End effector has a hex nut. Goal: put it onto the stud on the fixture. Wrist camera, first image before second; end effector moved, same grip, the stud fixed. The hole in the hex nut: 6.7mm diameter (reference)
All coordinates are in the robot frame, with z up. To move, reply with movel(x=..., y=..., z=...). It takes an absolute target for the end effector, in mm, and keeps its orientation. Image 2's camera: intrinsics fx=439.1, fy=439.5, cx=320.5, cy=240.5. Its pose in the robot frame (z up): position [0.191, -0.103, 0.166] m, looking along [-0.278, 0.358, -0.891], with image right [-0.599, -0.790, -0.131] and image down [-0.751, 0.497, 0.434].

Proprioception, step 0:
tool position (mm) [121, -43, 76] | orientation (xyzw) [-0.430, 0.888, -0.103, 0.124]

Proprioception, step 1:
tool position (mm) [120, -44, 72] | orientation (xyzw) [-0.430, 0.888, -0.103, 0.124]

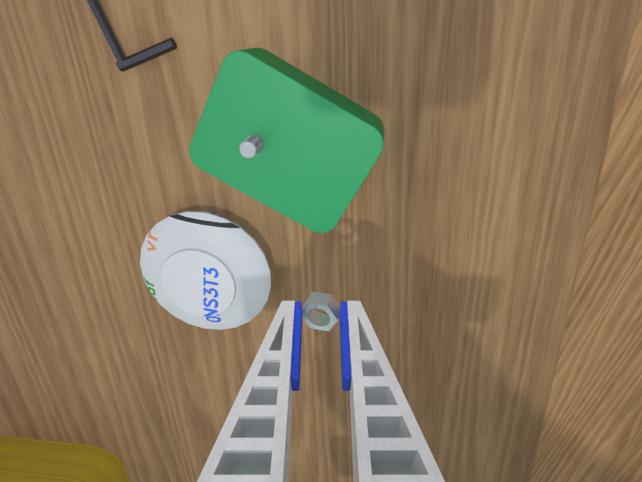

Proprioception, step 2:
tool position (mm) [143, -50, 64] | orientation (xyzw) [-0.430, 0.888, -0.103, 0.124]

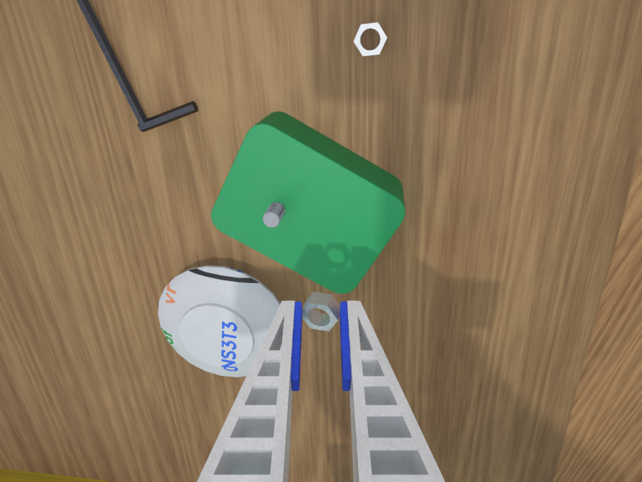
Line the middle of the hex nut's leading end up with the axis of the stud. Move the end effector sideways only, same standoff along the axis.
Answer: movel(x=167, y=-41, z=64)
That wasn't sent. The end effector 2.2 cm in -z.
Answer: movel(x=143, y=-50, z=42)
